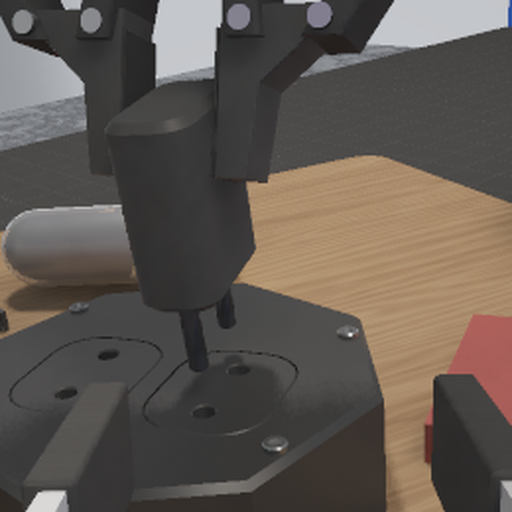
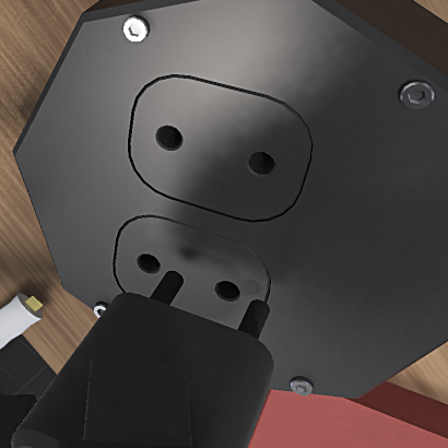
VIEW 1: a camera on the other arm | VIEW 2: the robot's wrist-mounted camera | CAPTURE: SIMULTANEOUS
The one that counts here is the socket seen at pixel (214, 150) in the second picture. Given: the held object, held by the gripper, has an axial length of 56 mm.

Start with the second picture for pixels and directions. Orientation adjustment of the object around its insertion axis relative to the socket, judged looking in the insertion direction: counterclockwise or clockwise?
clockwise

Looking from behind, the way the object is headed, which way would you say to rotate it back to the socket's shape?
Clockwise.

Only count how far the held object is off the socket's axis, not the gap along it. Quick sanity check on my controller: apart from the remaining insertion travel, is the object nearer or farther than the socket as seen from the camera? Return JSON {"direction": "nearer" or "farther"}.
{"direction": "farther"}

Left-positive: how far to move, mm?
12.7 mm

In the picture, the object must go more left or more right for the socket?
More left

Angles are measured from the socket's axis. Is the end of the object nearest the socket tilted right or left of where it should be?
right
